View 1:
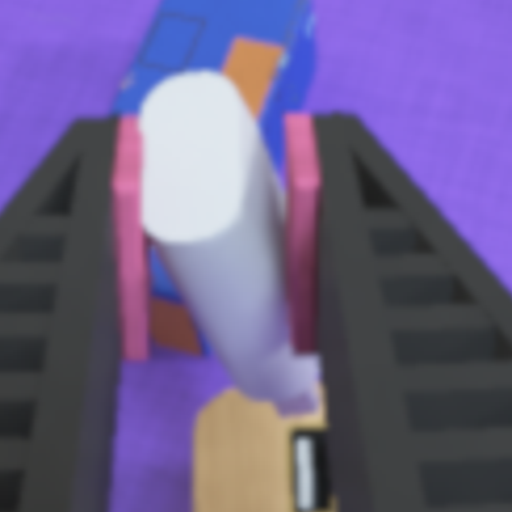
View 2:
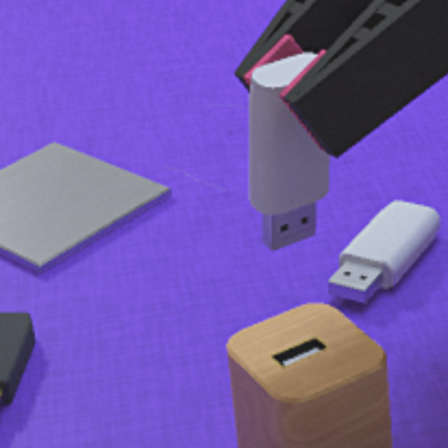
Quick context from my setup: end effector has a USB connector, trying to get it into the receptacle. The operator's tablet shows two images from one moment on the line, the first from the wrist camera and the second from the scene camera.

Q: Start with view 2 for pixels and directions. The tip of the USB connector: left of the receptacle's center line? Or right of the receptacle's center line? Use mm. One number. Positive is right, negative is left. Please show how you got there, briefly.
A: Tip at [288, 238], receptacle at [299, 352]
Gap along the axis ≈ 31.2 mm
Pushed straight in, it lands at [299, 352]
Its miss has a component of 0.4 px left
Scale that way ≈ 4.22 px/mm
Offset = 0.4 / 4.22 = 0.1 mm
=> -0.1

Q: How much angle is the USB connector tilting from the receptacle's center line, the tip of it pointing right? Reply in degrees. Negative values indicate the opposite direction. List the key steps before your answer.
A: Tip at [288, 238]
30 mm back along its center line: [290, 130]
If it were straight, that would be at [278, 121]
The difference has a component of 10.9 px right
At about 4.54 px/mm, that's 10.9 / 4.54 = 2.4 mm
Its back end leans asin(2.4 / 30) = 5° that way, so its tip points left
=> -5

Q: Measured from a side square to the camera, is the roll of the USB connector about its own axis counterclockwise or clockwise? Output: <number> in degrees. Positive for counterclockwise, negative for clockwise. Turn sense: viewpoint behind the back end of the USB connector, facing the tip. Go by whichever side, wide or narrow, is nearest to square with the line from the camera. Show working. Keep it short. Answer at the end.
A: Across its tip, its midline runs from [266, 247] to [311, 230]
Square to the camera, that would run from [262, 238] to [315, 239]
So it's rolled about 32° counterclockwise
=> 32

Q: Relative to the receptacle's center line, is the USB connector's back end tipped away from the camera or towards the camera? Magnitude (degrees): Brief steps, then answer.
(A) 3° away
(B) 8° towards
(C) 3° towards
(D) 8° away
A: If it were straight, the USB connector would be seen about 59° from end-on
It's seen about 51° from end-on
Its back end leans 59 - 51 = 8° towards the camera, so its tip points away from the camera
=> B

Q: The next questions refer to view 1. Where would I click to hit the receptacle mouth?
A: [311, 470]

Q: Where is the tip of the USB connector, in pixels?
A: [297, 369]

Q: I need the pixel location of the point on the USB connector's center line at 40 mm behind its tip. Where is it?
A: [206, 187]

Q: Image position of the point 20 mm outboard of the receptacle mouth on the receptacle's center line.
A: [303, 410]

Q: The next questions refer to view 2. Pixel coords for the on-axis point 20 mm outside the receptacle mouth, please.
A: [293, 279]

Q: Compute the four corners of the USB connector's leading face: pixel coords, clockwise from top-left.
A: [261, 241], [305, 225], [316, 235], [271, 252]

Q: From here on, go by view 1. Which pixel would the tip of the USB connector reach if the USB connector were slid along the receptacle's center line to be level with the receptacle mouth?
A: [309, 469]
